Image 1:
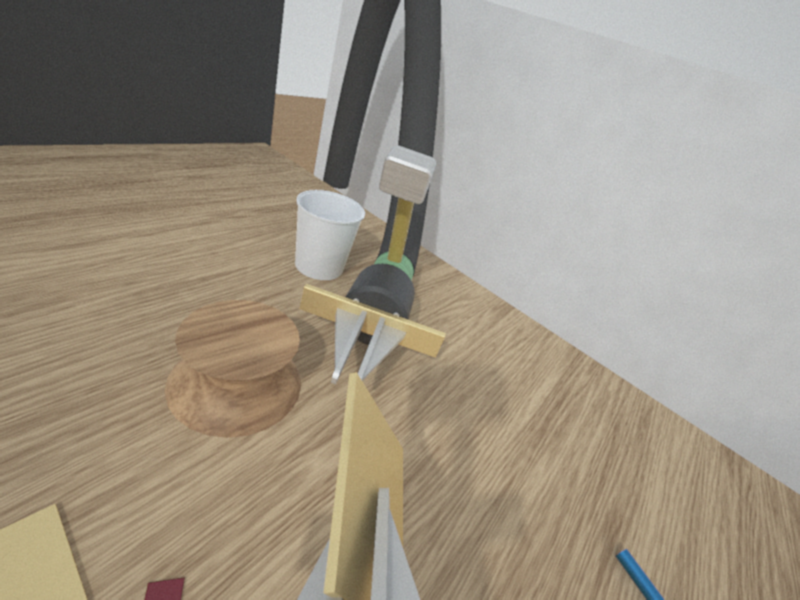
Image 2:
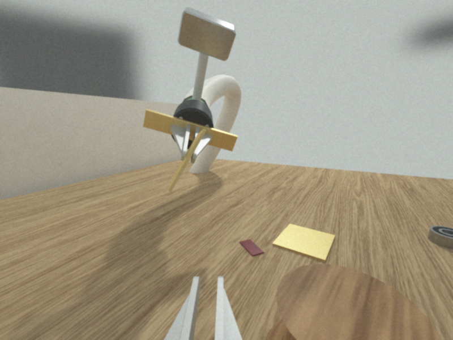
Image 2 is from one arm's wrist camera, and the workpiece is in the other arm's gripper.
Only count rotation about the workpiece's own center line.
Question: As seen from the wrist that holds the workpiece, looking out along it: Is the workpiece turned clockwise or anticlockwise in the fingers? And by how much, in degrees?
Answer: anticlockwise, 16°
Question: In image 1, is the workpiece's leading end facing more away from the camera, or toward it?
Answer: away
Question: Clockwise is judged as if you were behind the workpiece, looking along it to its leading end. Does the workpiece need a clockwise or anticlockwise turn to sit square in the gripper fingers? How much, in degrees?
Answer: clockwise, 16°
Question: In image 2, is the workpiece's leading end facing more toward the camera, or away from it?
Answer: toward
